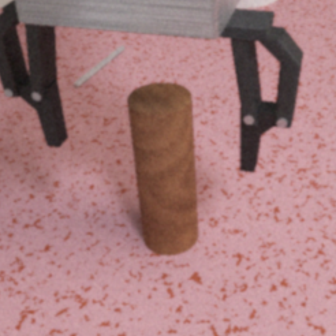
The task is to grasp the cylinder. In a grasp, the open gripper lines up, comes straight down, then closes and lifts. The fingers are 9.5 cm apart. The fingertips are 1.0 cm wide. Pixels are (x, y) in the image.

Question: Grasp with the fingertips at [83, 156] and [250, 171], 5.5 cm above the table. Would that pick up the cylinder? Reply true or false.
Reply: true
